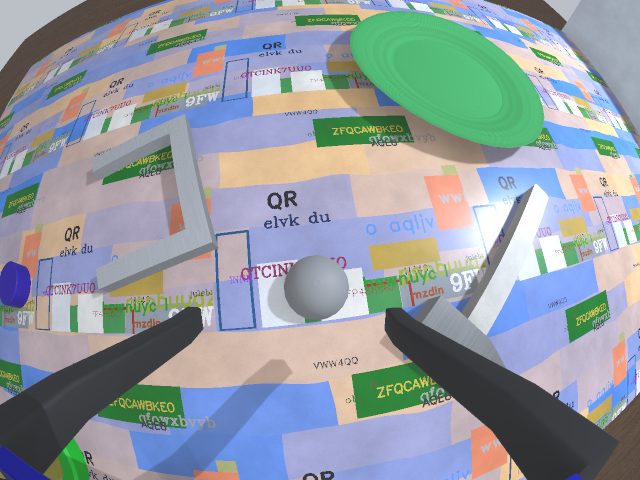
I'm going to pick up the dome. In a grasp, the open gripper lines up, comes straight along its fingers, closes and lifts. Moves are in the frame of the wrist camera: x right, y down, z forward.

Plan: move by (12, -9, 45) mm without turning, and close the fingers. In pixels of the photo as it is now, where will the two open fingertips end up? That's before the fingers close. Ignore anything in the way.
(243, 289) and (388, 288)

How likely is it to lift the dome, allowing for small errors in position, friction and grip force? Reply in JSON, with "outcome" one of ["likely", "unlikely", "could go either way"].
{"outcome": "unlikely"}

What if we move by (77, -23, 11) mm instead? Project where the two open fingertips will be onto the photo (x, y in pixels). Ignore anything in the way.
(344, 277) and (496, 271)

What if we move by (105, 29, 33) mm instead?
(382, 349) and (502, 333)

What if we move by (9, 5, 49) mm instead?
(241, 307) and (381, 306)

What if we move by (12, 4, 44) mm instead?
(244, 308) and (387, 306)

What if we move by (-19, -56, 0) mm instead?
(169, 215) and (350, 212)

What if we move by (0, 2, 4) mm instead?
(205, 321) and (383, 322)

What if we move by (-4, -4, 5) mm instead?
(198, 309) and (375, 310)

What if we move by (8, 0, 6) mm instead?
(218, 317) and (396, 316)
